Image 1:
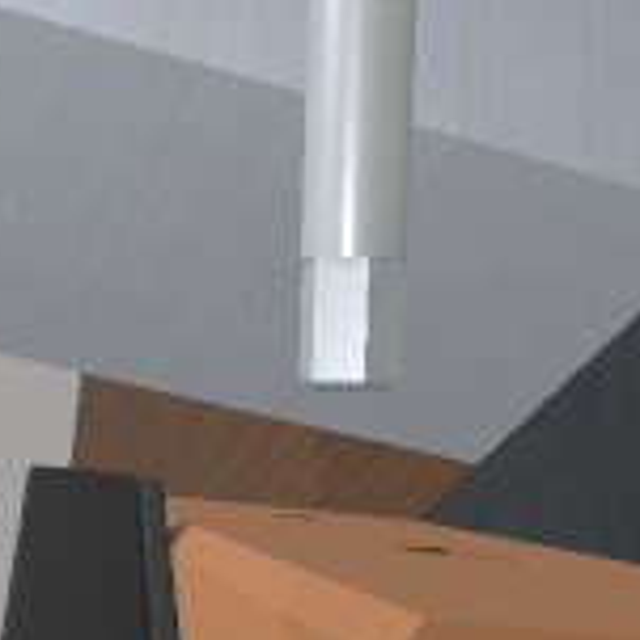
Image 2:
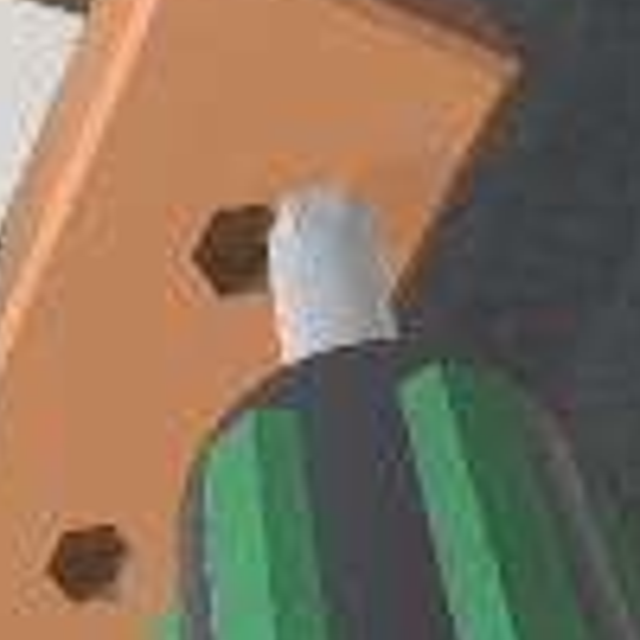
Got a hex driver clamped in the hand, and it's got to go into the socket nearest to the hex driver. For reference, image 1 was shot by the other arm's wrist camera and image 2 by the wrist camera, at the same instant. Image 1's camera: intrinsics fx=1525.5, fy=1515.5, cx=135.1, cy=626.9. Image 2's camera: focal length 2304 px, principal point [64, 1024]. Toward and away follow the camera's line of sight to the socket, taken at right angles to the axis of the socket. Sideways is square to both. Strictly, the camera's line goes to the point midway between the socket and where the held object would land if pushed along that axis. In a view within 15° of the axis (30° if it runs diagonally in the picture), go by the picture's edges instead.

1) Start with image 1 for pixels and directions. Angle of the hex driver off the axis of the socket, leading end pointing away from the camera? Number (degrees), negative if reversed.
1
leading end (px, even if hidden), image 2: [318, 232]
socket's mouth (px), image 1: [329, 520]
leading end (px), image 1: [348, 388]
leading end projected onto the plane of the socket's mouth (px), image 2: [301, 187]
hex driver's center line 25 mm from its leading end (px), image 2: [339, 344]
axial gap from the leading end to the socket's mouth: 11 mm
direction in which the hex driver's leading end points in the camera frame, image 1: [-0.02, 0.99, 0.12]

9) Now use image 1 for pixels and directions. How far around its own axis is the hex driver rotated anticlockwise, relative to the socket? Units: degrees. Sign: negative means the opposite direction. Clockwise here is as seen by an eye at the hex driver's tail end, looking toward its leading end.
1

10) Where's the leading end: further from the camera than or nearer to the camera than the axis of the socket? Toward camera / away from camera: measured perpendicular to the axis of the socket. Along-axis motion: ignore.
further

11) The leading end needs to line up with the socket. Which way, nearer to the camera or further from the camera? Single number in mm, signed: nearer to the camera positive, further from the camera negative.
7
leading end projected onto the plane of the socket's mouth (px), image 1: [333, 517]
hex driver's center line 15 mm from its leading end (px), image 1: [355, 198]
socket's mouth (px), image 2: [243, 251]
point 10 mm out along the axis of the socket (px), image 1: [344, 390]
